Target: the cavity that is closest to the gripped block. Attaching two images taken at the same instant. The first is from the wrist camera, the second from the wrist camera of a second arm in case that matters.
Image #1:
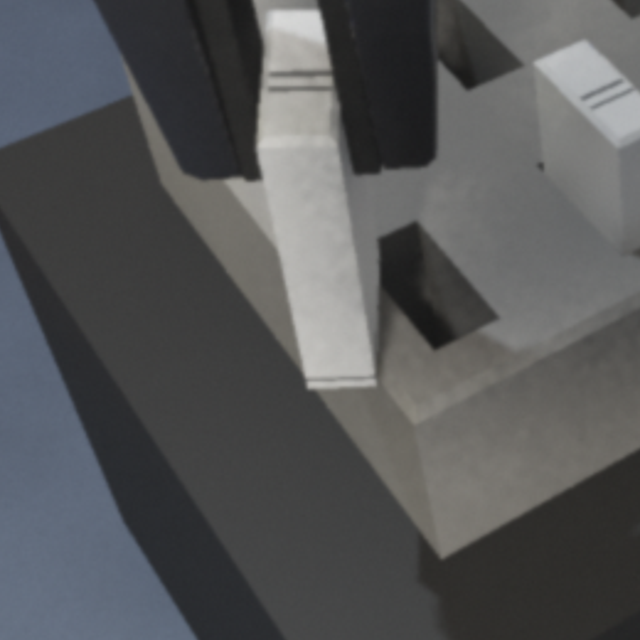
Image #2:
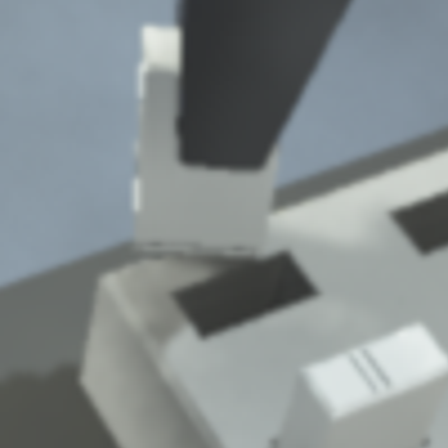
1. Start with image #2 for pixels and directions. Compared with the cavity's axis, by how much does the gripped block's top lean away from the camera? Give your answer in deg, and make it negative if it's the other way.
-4

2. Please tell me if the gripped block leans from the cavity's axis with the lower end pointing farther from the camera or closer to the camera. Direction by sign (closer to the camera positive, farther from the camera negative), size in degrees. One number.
-4

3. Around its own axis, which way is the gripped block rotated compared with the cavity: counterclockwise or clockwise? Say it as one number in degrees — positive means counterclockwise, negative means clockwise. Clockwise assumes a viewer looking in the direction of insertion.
-30

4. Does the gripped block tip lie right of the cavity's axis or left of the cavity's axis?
left

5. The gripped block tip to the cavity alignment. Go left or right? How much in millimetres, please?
right, 7.2 mm

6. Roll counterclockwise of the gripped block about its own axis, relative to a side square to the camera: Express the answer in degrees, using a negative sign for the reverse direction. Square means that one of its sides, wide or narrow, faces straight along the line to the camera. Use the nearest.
5

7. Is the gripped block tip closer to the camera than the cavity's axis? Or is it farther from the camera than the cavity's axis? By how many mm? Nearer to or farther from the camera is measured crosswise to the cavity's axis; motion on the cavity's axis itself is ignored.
farther, 6.1 mm

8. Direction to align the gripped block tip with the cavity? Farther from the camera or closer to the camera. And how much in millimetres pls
closer, 6.1 mm
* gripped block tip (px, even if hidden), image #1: [345, 325]
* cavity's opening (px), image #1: [425, 283]
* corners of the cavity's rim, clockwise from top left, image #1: [351, 250], [416, 220], [500, 318], [434, 351]
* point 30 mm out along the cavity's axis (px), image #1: [383, 54]
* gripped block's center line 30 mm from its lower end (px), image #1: [308, 115]
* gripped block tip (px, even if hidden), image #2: [197, 234]
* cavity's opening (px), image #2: [245, 293]
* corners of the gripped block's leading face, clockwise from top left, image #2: [138, 214], [256, 220], [257, 254], [138, 248]
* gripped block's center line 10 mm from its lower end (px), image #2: [202, 185]
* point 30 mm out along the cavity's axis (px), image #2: [290, 131]
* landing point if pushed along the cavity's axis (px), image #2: [196, 238]
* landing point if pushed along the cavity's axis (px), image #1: [347, 331]

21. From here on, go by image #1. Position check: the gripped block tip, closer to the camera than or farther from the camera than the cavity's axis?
closer
